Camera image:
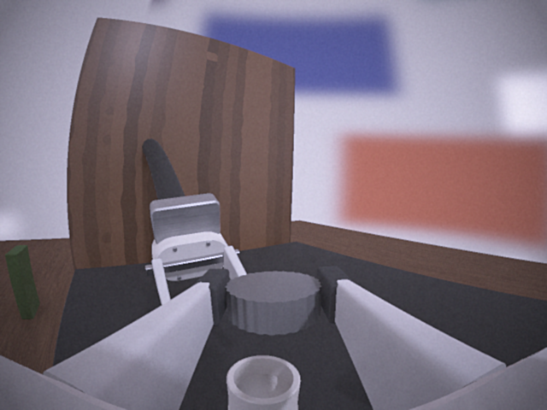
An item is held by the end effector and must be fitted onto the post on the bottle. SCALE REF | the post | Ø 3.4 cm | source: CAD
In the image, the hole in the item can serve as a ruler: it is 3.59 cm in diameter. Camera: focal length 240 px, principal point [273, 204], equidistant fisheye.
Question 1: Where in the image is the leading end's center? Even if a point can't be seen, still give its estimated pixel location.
[273, 312]
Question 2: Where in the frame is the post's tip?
[263, 376]
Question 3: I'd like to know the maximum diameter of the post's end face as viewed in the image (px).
70 px
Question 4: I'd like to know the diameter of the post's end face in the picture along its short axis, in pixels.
47 px
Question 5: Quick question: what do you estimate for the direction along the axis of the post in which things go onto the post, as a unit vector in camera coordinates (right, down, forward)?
[-0.03, 1.00, 0.09]
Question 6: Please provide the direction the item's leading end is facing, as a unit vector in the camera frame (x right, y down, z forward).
[0.02, 1.00, 0.00]
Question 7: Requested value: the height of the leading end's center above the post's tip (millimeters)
32 mm
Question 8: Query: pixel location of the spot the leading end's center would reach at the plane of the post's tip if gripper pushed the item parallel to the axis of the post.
[271, 364]
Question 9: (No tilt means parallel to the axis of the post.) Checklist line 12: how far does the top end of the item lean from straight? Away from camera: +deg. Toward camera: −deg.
5°
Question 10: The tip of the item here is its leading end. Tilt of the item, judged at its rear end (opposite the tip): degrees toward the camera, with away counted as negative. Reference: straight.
-5°
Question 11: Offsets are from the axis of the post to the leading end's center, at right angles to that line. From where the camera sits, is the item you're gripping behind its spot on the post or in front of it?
Behind
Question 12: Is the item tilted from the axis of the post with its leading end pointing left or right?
right
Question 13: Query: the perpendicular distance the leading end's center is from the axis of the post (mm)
10 mm
